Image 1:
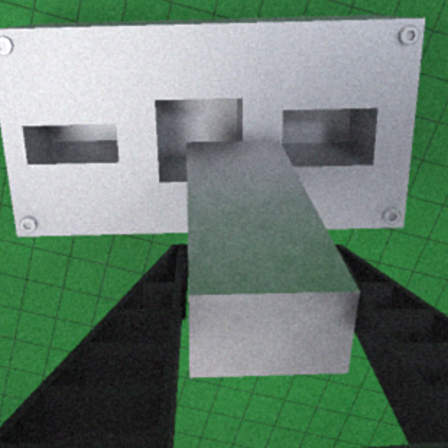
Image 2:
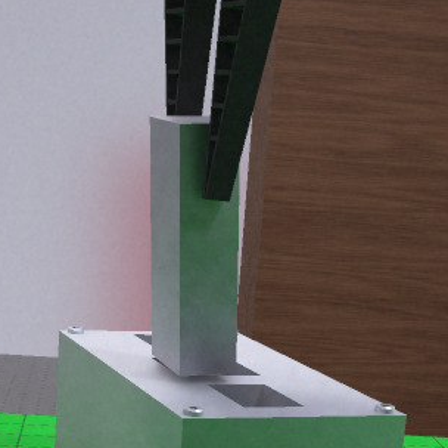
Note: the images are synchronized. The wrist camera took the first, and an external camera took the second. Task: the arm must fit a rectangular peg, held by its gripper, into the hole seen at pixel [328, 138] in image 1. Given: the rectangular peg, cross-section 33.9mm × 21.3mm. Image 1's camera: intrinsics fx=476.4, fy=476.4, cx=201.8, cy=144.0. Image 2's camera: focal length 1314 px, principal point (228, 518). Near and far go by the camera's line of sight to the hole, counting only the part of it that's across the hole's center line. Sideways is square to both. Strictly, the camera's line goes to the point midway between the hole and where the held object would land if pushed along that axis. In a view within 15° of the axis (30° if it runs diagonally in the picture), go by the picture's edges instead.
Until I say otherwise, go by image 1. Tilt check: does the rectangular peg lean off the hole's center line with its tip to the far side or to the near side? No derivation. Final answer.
near side
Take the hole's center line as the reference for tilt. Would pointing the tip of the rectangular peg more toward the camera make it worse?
Yes
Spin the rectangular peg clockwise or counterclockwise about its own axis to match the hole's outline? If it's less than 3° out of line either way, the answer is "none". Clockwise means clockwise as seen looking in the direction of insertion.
none
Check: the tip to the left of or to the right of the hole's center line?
left
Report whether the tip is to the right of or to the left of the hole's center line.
left
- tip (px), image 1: (232, 168)
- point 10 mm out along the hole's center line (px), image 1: (336, 145)
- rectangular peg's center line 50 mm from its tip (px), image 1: (249, 242)
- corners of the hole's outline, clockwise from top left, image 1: (282, 110), (378, 107), (373, 165), (281, 167)
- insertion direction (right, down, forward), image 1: [0.00, -0.28, 0.96]
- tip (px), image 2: (193, 363)
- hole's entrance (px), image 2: (254, 395)
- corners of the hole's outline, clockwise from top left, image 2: (206, 384), (264, 384), (304, 406), (243, 407)
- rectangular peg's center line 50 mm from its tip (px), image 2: (193, 223)
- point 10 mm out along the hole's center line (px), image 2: (256, 366)
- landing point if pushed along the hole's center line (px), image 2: (192, 373)
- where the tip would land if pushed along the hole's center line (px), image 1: (231, 164)
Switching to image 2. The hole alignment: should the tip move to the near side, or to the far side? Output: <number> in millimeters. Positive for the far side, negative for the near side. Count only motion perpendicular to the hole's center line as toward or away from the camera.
-30
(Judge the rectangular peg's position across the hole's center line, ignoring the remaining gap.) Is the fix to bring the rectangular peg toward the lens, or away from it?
Toward the lens, 30 mm.
